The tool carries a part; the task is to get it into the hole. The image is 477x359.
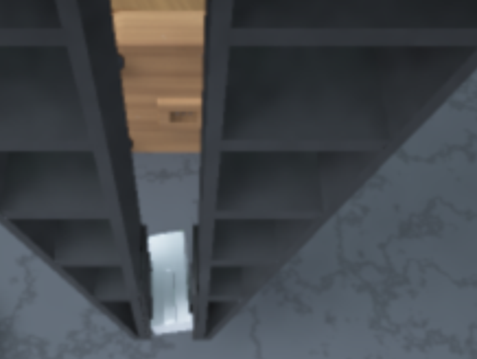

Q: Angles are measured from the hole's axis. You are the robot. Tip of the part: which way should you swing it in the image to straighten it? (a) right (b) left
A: a
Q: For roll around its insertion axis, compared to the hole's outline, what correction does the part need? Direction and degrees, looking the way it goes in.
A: Clockwise 12.9°
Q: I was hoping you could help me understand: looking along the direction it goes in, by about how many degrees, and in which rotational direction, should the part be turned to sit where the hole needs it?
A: 12.9° clockwise
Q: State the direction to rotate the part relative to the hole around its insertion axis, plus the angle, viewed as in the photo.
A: clockwise, 12.9°
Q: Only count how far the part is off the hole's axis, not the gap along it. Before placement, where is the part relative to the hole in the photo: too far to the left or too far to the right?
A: It's too far to the left.
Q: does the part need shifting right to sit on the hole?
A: yes
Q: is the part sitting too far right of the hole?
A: no
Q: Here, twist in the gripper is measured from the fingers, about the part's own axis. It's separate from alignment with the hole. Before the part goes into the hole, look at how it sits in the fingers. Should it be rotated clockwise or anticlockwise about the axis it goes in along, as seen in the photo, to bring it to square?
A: It should be rotated clockwise.
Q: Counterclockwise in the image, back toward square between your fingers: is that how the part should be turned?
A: No
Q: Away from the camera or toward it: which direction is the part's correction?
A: Away from the camera.
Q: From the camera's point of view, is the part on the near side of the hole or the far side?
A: The near side.
